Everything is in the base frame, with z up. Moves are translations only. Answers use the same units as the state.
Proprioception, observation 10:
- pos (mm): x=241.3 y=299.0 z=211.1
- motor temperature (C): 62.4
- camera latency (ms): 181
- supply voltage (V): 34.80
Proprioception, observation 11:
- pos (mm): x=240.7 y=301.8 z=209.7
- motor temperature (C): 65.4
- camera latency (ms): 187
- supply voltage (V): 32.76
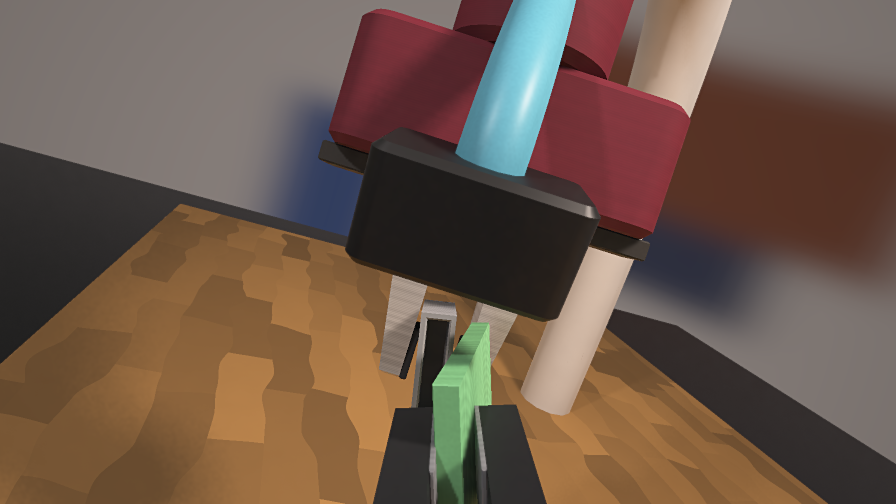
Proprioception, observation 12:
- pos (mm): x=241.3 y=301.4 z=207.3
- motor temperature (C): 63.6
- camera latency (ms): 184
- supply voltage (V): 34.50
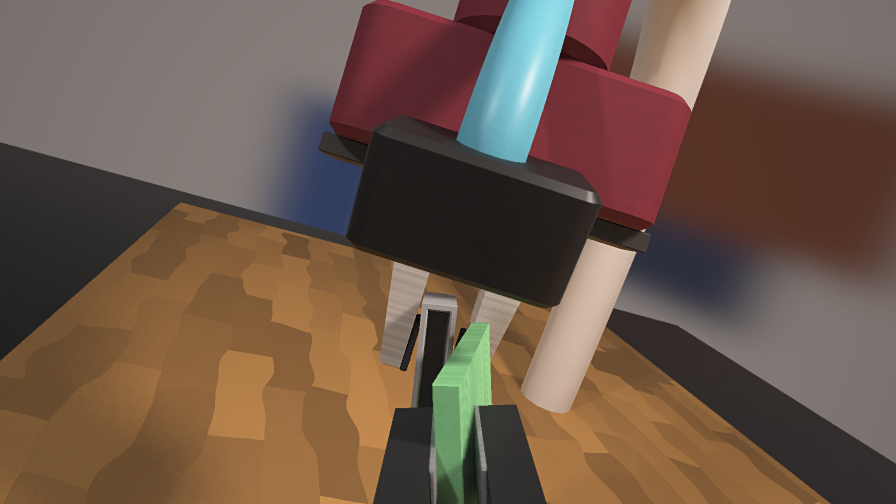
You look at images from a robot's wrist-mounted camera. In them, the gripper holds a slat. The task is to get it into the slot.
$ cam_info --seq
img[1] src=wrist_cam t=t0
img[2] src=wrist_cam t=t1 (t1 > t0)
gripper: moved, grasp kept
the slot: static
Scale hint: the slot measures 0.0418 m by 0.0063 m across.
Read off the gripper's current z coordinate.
207.3 mm
